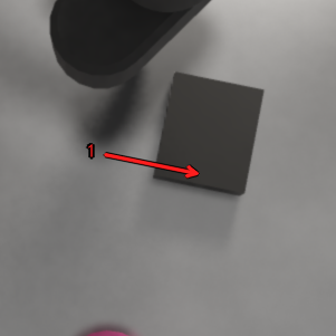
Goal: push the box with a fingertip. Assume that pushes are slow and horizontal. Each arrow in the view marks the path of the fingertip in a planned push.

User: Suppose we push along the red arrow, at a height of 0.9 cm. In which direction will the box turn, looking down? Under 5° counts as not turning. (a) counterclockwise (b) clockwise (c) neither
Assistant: a
